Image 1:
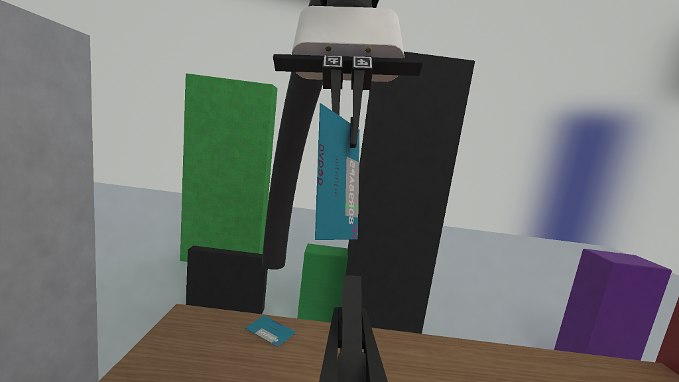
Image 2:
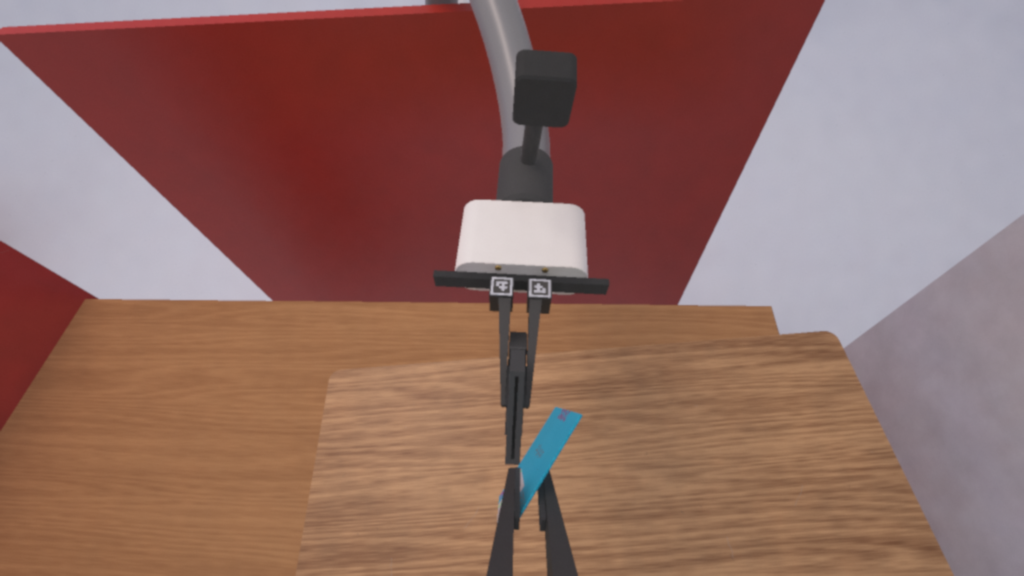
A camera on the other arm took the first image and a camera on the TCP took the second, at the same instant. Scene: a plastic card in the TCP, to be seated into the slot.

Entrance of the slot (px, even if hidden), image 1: (349, 291)
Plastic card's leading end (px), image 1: (338, 239)
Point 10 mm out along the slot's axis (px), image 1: (350, 275)
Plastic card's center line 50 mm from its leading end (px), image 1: (340, 167)
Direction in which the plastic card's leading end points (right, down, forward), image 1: [-0.03, 0.99, -0.14]
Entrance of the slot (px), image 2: (514, 419)
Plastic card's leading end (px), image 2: (528, 451)
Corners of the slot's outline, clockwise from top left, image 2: (515, 377), (518, 377), (514, 459), (511, 459)
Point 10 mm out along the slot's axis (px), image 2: (514, 427)
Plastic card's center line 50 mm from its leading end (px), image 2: (534, 466)
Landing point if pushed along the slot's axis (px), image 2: (527, 418)
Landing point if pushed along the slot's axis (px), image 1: (336, 290)
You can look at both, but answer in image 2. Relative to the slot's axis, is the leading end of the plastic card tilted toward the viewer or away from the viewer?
Away
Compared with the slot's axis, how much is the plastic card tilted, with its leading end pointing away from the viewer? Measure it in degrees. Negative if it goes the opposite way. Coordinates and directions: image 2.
26
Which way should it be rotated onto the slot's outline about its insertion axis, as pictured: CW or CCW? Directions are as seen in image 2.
CCW
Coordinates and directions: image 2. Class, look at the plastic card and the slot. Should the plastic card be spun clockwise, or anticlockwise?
anticlockwise
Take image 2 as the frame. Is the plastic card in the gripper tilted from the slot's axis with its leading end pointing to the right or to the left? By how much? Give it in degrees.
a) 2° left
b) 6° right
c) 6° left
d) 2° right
a
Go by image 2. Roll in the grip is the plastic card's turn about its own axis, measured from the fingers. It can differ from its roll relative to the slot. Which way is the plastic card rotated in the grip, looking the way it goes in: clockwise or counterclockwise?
clockwise
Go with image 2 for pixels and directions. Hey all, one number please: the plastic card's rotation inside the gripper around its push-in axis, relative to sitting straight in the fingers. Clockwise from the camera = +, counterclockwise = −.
31°
